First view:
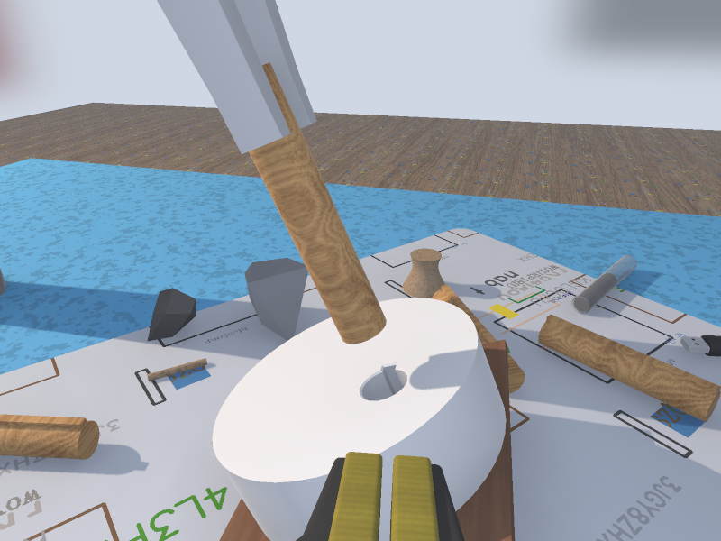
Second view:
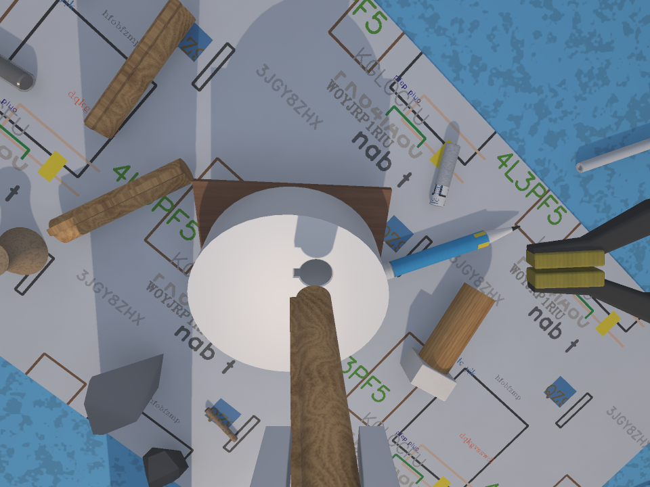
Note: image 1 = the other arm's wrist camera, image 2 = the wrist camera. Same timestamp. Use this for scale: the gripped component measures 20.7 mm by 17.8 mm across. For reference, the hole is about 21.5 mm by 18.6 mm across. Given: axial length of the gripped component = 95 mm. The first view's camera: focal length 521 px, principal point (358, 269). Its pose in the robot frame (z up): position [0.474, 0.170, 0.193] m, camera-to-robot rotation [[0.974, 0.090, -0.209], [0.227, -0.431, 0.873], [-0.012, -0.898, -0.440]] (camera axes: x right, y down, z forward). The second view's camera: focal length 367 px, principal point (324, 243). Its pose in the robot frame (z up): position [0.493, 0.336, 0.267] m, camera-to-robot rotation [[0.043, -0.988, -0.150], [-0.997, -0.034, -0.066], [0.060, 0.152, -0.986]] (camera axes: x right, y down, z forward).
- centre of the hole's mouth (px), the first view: (383, 383)
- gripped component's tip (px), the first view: (363, 329)
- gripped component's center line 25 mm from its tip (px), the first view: (336, 271)
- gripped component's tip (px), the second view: (313, 299)
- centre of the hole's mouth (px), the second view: (315, 273)
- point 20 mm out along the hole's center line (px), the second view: (316, 296)
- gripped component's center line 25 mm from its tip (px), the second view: (316, 335)
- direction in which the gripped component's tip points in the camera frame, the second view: [-0.09, -0.51, 0.86]
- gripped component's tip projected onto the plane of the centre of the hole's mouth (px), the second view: (312, 272)
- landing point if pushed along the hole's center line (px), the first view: (387, 380)
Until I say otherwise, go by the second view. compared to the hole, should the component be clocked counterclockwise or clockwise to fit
clockwise
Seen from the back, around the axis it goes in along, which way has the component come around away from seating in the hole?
Counterclockwise
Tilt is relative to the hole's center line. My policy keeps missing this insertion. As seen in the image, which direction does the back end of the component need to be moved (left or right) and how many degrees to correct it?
Left, 3 degrees
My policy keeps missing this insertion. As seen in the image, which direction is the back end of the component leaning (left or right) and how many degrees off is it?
Right, 3 degrees
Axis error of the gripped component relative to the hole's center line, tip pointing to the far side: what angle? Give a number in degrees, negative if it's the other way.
0
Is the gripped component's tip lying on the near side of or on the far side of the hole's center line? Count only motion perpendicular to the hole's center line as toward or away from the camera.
near side
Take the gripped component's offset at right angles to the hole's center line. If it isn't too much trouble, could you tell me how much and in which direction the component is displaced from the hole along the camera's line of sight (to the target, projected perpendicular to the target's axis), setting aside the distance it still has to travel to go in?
1.1 mm toward the camera
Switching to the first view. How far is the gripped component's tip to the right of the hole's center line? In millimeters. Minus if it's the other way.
1.6
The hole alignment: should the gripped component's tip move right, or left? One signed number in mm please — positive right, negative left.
-1.6
